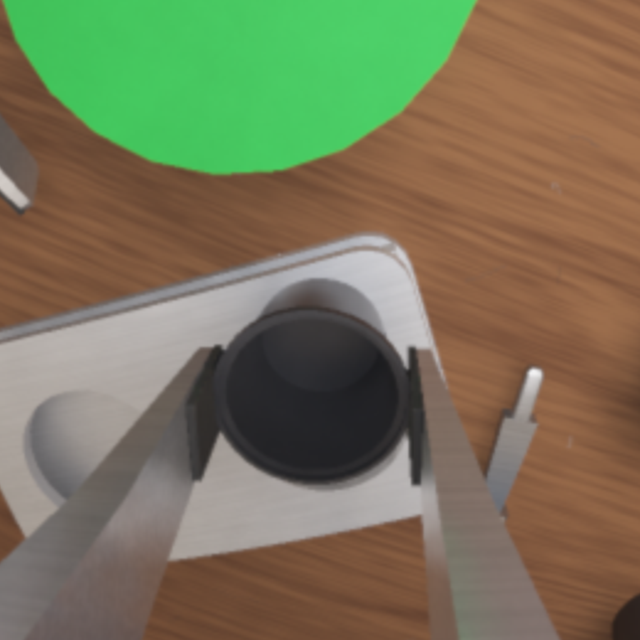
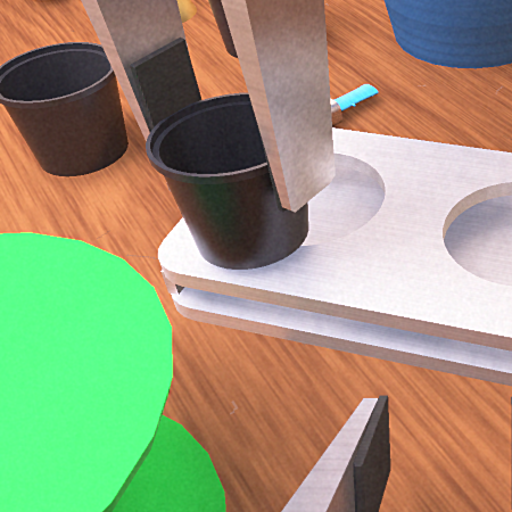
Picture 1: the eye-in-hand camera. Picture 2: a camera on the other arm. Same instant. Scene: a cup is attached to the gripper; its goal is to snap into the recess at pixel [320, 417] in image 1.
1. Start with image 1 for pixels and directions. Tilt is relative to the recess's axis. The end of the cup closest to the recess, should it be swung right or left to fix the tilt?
It should be swung right.
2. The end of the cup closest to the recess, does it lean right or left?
It leans left.
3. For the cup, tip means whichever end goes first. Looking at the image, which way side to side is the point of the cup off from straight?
Left
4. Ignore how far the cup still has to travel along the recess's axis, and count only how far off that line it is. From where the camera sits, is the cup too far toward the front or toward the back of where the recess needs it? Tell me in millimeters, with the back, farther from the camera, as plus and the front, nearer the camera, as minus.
-20.7 mm
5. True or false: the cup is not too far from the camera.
True
